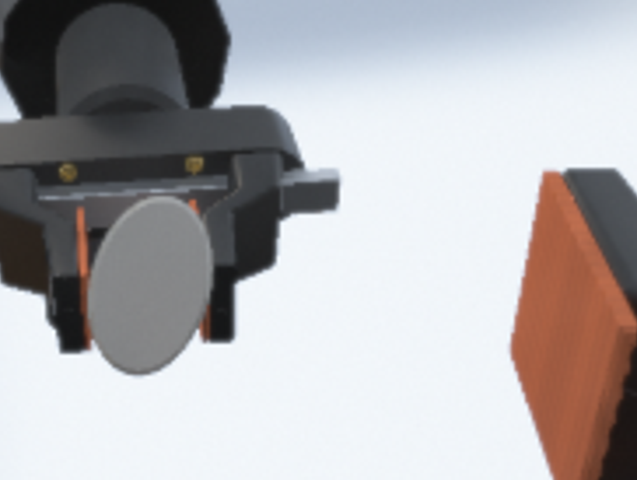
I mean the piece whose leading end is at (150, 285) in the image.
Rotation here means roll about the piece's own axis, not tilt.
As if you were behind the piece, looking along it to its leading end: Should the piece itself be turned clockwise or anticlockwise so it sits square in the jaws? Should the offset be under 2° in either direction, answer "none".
Clockwise

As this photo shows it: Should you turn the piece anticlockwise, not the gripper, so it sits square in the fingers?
Yes
